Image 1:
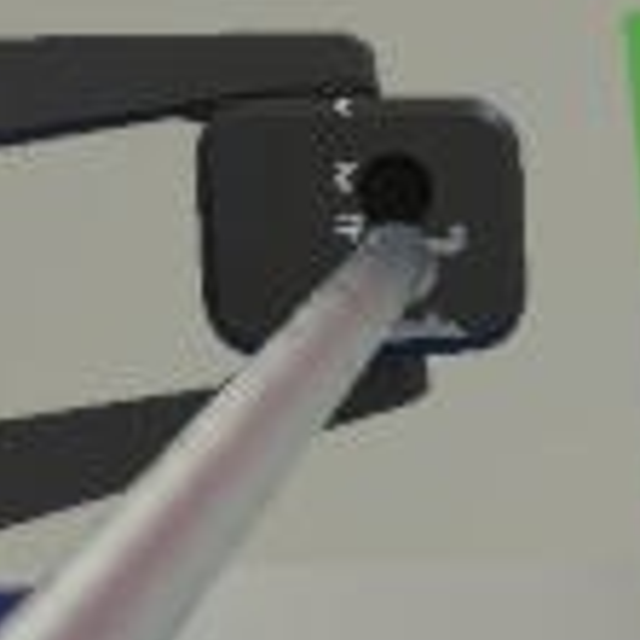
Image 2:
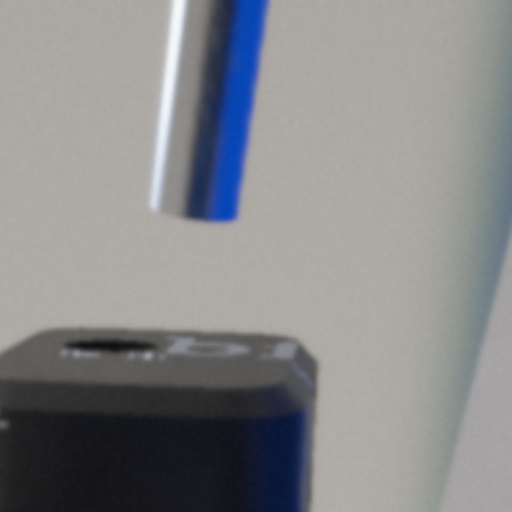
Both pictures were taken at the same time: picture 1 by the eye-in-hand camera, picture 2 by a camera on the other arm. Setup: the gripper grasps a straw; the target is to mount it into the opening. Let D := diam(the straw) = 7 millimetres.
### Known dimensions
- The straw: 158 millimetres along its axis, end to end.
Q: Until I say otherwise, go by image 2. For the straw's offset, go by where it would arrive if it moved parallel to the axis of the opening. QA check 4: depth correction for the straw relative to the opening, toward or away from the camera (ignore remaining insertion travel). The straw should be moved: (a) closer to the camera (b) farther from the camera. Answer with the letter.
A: b
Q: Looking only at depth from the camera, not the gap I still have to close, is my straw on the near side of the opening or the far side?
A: It's on the near side.
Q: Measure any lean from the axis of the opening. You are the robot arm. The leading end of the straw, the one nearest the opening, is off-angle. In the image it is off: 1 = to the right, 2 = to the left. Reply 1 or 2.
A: 2
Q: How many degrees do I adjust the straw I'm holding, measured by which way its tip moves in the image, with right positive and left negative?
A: 6.3°
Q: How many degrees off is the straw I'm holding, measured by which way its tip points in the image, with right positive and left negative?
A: -6.3°
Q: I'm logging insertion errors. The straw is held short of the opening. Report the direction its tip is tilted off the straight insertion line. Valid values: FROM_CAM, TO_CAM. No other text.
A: FROM_CAM
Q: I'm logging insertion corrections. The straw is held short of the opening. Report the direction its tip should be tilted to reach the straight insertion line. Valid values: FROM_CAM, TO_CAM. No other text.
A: TO_CAM
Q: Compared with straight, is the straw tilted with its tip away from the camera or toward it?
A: It's tilted with its tip away from the camera.
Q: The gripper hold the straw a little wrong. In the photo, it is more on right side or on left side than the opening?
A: Right side
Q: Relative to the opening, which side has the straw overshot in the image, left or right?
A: Right
